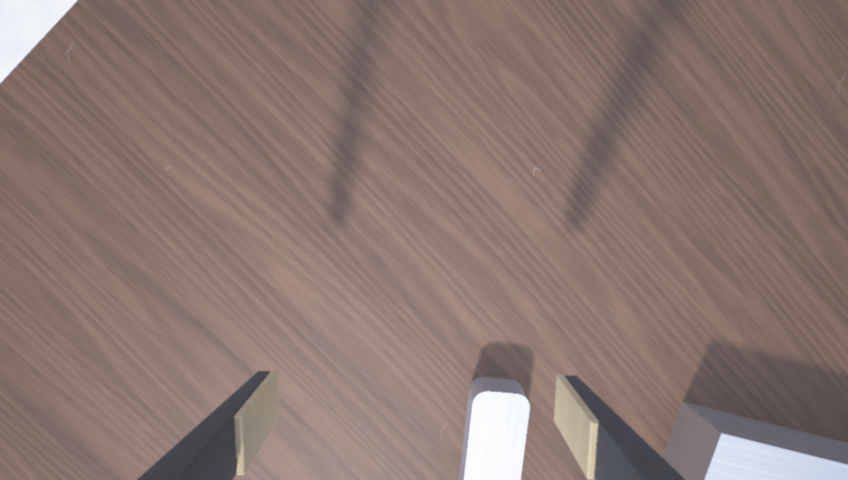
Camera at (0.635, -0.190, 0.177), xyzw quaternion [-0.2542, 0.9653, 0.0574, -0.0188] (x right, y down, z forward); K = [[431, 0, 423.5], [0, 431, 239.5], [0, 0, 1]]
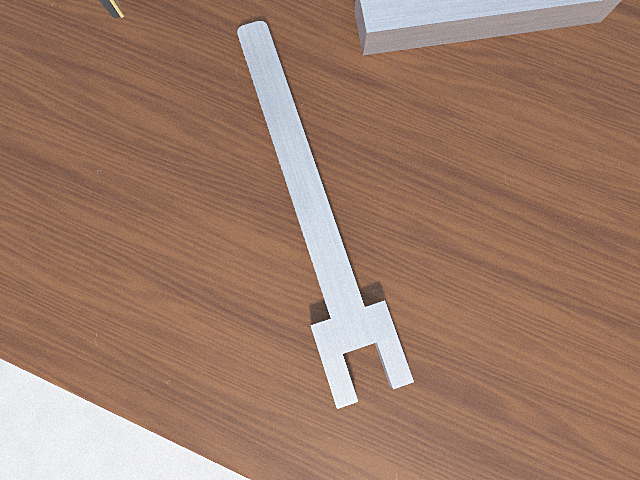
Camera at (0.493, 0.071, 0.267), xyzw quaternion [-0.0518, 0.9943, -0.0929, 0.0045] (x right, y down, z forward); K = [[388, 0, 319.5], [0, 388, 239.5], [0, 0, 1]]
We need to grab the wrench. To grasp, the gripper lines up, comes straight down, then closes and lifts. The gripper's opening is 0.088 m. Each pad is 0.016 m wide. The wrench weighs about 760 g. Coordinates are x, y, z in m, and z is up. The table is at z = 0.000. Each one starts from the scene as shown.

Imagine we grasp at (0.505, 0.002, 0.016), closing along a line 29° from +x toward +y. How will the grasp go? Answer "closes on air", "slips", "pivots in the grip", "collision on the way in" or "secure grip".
closes on air

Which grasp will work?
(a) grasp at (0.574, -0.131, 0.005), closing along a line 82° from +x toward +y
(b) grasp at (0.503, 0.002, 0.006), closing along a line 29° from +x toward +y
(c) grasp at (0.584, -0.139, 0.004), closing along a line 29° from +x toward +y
(b)

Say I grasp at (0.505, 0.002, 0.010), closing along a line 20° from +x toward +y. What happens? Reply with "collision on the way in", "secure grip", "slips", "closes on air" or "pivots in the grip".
secure grip

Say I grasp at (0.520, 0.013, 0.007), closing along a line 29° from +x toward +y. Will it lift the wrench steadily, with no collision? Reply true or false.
true
